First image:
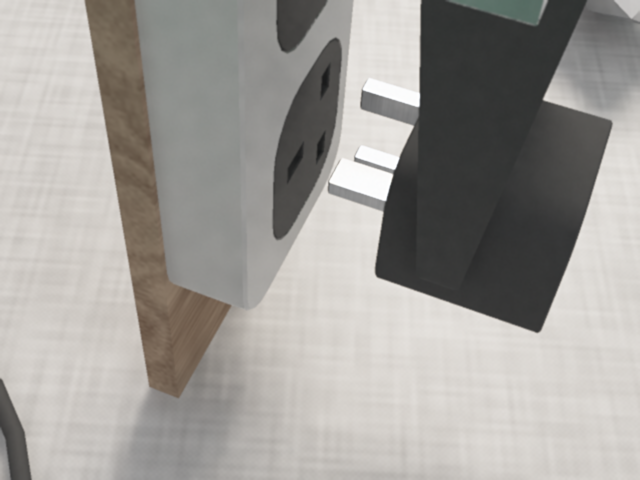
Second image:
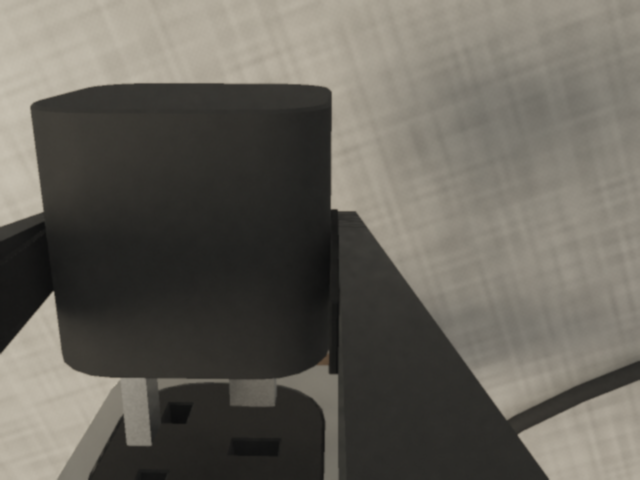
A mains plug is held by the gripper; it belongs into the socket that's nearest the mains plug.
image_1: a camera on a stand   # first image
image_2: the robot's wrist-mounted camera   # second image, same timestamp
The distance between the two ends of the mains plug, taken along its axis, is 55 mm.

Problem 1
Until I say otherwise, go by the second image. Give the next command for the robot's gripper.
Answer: It's lined up and straight, so slide it straight in.
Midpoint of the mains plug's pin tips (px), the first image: (345, 153)
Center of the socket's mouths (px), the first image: (307, 141)
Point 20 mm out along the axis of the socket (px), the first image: (387, 167)
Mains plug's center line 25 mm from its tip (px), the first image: (446, 186)
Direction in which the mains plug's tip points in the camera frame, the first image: [-0.93, -0.32, 0.20]
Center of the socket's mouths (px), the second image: (214, 446)
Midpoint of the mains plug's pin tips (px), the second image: (212, 401)
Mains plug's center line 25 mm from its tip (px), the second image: (206, 273)
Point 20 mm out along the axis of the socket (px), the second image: (210, 349)
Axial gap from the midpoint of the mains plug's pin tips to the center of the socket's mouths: 9.4 mm
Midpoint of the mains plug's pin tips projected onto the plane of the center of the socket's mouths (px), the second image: (215, 445)
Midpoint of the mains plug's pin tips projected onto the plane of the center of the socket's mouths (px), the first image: (307, 141)
